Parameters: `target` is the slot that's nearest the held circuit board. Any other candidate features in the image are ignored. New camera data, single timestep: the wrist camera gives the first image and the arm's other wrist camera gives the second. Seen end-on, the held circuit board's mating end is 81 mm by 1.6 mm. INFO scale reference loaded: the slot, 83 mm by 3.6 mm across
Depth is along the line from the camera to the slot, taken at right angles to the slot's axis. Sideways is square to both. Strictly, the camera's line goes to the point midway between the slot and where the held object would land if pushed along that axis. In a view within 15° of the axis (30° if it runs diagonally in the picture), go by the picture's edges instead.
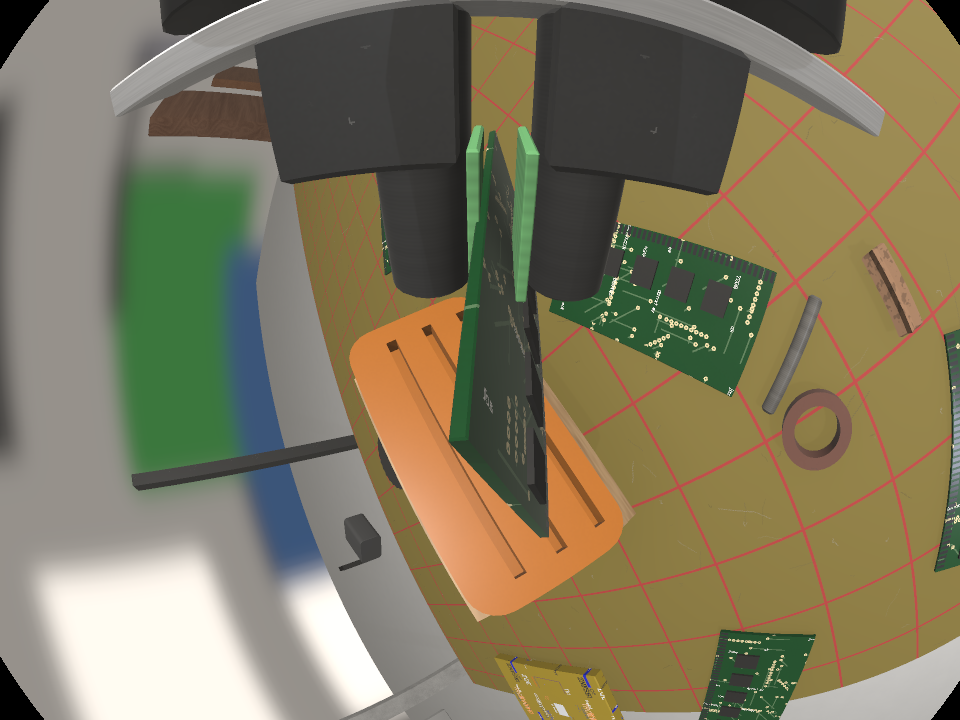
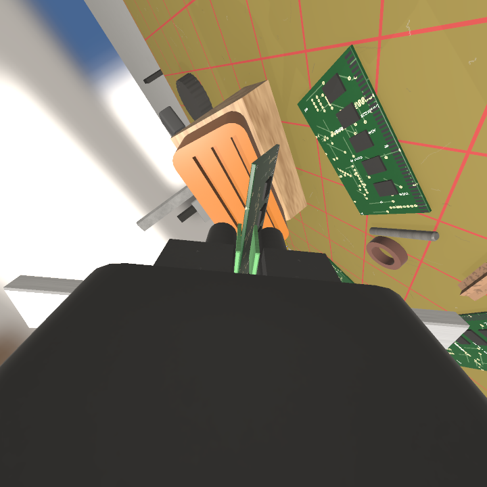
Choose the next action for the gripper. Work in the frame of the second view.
Tilt the held circuit board's rear end 17 degrees right and 13 degrees away from the camera, pivoting on its leading end. Twist it 31 degrees counterclockwise, as seen from its rear end. Then slide it straight in.
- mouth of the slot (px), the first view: x=523, y=407
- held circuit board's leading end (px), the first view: x=538, y=360
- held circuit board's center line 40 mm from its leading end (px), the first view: x=489, y=209
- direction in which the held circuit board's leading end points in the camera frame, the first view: [0.29, 0.60, 0.75]
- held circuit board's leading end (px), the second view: x=263, y=217
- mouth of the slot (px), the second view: x=260, y=194
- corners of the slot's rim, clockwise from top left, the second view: x=230, y=137, x=235, y=134, x=281, y=234, x=277, y=235
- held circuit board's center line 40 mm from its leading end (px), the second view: x=241, y=255
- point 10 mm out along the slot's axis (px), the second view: x=261, y=202
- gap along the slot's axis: 27.2 mm
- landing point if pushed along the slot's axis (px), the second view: x=260, y=193
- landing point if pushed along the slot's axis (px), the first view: x=523, y=406

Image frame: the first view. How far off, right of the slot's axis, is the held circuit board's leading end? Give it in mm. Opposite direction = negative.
-0.4
